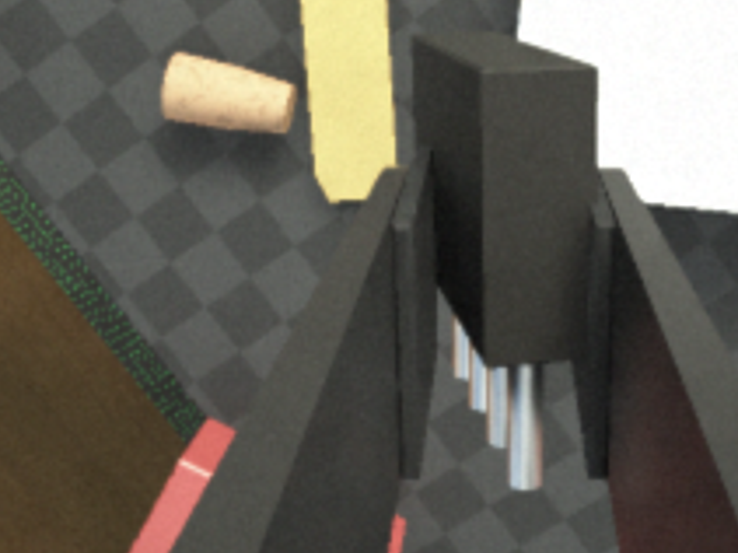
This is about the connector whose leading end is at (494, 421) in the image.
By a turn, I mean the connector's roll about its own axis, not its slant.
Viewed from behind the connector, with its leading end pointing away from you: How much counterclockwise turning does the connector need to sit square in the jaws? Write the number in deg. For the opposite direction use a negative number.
-14
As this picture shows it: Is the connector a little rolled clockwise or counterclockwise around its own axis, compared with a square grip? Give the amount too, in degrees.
14 degrees counterclockwise
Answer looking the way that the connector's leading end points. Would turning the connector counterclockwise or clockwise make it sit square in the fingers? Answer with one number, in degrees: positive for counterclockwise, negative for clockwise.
-14
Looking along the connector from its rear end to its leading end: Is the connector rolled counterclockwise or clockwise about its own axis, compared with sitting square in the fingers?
counterclockwise
